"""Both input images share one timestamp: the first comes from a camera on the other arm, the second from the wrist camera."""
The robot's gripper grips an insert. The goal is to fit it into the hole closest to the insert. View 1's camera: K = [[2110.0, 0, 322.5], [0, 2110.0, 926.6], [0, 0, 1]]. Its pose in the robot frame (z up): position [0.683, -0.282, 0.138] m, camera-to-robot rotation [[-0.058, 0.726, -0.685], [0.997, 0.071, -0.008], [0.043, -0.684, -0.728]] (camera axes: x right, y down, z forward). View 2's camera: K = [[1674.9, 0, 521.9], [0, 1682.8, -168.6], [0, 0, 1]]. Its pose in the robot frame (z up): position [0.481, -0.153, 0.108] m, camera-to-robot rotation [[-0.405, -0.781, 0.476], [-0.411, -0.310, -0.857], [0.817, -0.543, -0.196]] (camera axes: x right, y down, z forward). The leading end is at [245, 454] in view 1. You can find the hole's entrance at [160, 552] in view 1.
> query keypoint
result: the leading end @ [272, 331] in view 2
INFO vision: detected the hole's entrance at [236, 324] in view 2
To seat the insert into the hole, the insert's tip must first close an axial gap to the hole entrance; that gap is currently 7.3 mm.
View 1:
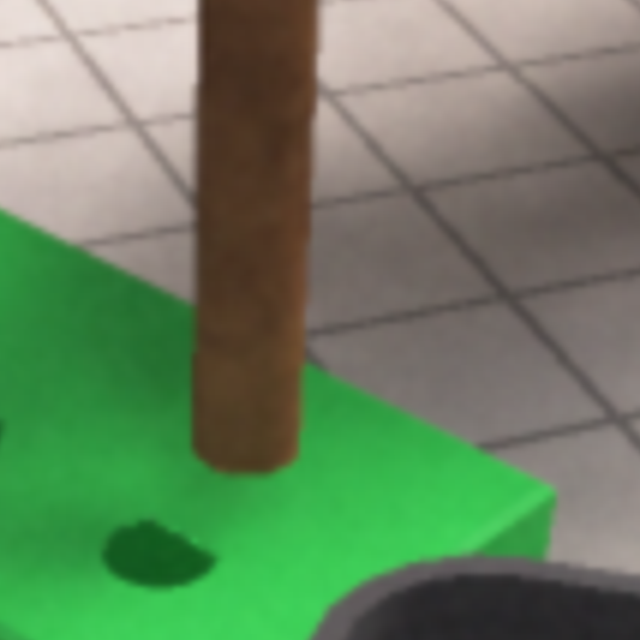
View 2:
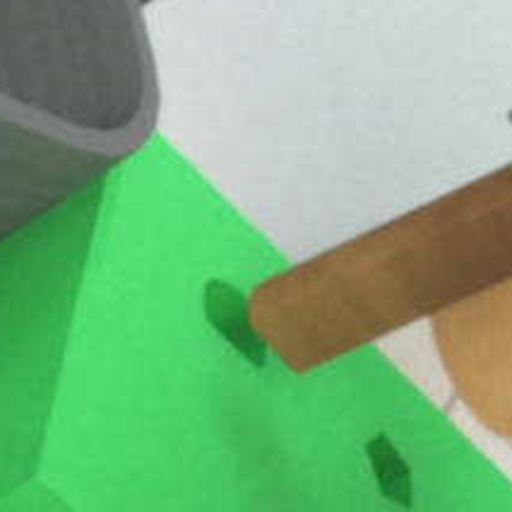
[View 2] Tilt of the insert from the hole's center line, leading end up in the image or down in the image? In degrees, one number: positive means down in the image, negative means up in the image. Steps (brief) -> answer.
Leading end at [272, 331]
20 mm back along its center line: [452, 247]
If it were straight, that would be at [444, 225]
The difference has a component of 23.1 px down in the image
At about 11.17 px/mm, that's 23.1 / 11.17 = 2.1 mm
Its back end leans asin(2.1 / 20) = 6° that way, so its leading end points up in the image
Final answer: -6

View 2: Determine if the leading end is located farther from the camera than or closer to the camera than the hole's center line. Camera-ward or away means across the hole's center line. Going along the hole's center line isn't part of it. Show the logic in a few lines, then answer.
View 2: leading end at [272, 331], hole at [236, 324]
View 1: leading end at [245, 454], hole at [160, 552]
Let g be the gap along the axis, d the offset away from view 2's camera, and s the offset downward in view 2
s ≈ 2.4 mm
In view 2 it looks 2.6 mm out along the axis: 0.88 g + 0.47 d = 2.6
In view 1 it looks 7.5 mm across the axis (right is positive): -0.98 d - 0.22 s = 7.5
Solving: g = 7.3 mm, d = -8.2 mm
Final answer: closer
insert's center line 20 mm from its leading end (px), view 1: [252, 229]
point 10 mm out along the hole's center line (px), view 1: [158, 455]
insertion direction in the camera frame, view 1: [-0.04, 0.68, 0.73]
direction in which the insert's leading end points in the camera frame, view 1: [-0.05, 0.76, 0.65]
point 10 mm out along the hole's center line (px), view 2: [315, 274]
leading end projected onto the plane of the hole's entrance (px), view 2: [212, 368]
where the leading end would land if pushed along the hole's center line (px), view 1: [244, 523]
